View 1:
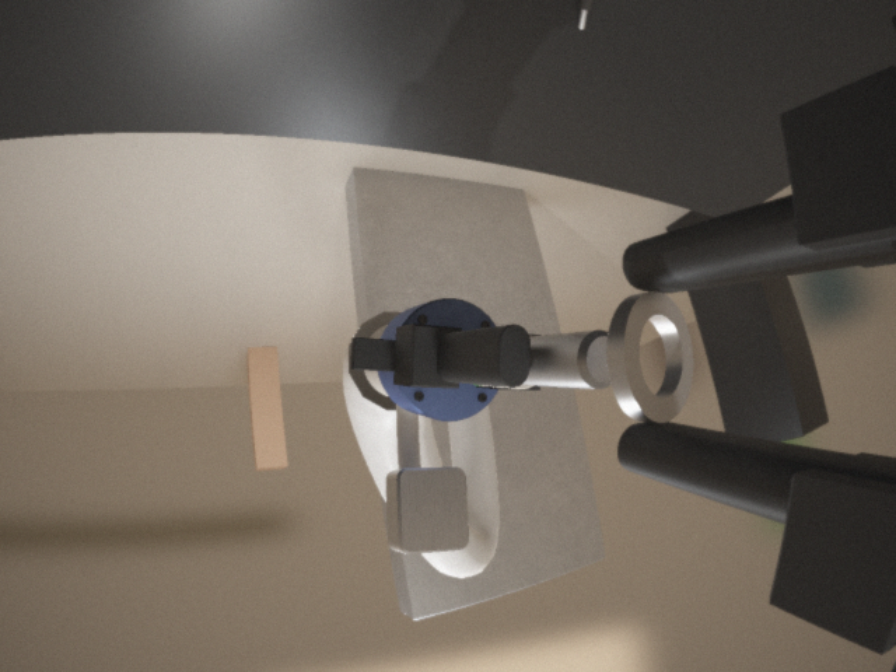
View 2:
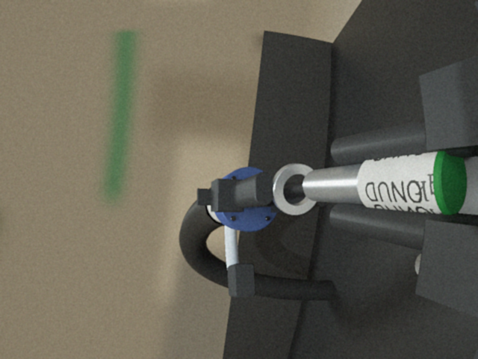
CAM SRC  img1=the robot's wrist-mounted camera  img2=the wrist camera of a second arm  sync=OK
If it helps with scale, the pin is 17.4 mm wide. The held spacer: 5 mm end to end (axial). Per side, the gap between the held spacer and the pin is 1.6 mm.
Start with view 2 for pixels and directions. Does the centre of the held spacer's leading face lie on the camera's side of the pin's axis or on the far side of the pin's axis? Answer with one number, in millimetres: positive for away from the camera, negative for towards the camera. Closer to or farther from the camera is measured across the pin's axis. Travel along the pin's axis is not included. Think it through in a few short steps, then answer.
View 2: leading end at x=298, y=190, pin at x=314, y=185
View 1: leading end at x=645, y=357, pin at x=604, y=359
Let g be the gap along the axis, d the offset away from view 2's camera, and s the offset downward in view 2
s ≈ 2.4 mm
In view 2 it looks 10.4 mm out along the axis: 0.54 g - 0.84 d + 0.01 s = 10.4
In view 1 it looks 10.5 mm out along the axis: 0.65 g + 0.06 d - 0.76 s = 10.5
Solving: g = 19.0 mm, d = -0.2 mm
Final answer: -0.2

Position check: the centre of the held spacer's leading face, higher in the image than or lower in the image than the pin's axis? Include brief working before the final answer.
Leading end at x=298, y=190, pin at x=314, y=185
Gap along the axis ≈ 19.0 mm
Pushed straight on, it lands at x=314, y=189
Its miss has a component of 4.2 px down in the image
Scale that way ≈ 1.79 px/mm
Offset = 4.2 / 1.79 = 2.3 mm
Final answer: lower

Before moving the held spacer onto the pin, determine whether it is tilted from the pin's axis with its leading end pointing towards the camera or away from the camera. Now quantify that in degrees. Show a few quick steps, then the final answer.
Leading end at x=298, y=190
10 mm back along its center line: x=291, y=187
If it were straight, that would be at x=290, y=190
The difference has a component of 0.9 px away from the camera
At about 1.33 px/mm, that's 0.9 / 1.33 = 0.7 mm
Its tail end leans asin(0.7 / 10) = 4° that way, so its leading end points towards the camera
Final answer: towards, 4°

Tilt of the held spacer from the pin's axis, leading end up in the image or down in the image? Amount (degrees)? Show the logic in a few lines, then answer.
Leading end at x=298, y=190
10 mm back along its center line: x=291, y=187
If it were straight, that would be at x=290, y=190
The difference has a component of 2.7 px up in the image
At about 1.51 px/mm, that's 2.7 / 1.51 = 1.8 mm
Its tail end leans asin(1.8 / 10) = 10° that way, so its leading end points down in the image
Final answer: down, 10°
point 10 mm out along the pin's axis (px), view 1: x=628, y=358
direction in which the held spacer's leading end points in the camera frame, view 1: [-0.53, 0.11, 0.84]
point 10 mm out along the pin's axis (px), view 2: x=305, y=186
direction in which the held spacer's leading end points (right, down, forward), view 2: [0.20, 0.14, -0.97]
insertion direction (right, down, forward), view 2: [0.27, -0.04, -0.96]
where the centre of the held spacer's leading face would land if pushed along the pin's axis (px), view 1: x=598, y=359

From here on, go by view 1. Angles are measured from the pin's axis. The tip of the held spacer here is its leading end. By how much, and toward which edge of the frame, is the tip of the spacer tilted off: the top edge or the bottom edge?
3° toward the bottom edge

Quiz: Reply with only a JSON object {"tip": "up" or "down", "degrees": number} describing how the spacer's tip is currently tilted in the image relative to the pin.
{"tip": "down", "degrees": 3}
